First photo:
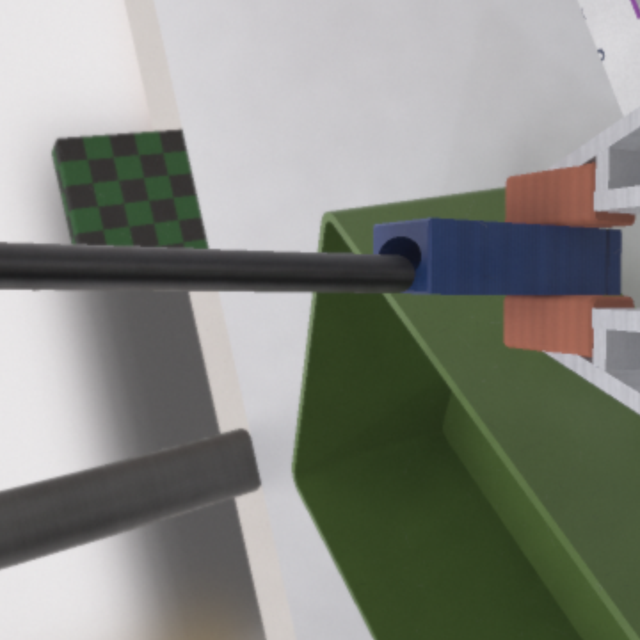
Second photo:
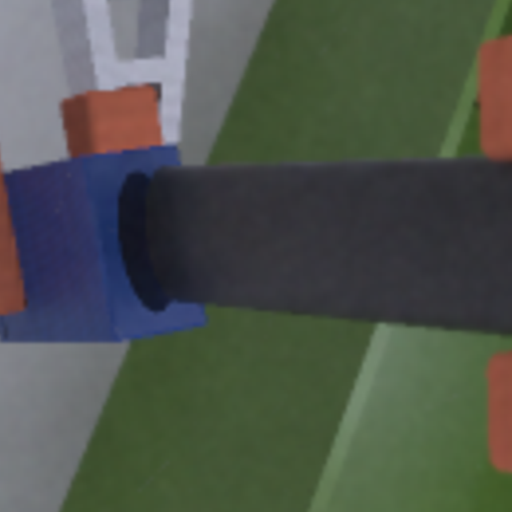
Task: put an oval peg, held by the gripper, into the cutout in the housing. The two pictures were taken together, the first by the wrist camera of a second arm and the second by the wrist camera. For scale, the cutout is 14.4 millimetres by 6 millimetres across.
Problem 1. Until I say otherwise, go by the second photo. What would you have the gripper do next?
Swing the oval peg's rear end 3.4 degrees up in the image, pivoting on its tip. Move the oval peg 2.4 mm toward the camera. Then guide it straight in.
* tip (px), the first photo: (395, 274)
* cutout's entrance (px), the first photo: (398, 257)
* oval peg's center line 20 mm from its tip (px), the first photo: (251, 271)
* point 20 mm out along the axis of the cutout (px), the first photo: (257, 252)
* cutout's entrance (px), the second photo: (147, 242)
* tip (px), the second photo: (171, 234)
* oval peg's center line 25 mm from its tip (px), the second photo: (289, 238)
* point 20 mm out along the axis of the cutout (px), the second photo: (236, 233)
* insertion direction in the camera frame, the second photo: [-0.58, 0.01, 0.82]
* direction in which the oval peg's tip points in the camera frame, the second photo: [-0.58, -0.05, 0.81]
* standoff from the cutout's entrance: 0.6 mm
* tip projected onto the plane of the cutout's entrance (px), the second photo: (169, 234)
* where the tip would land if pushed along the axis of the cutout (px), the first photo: (399, 274)
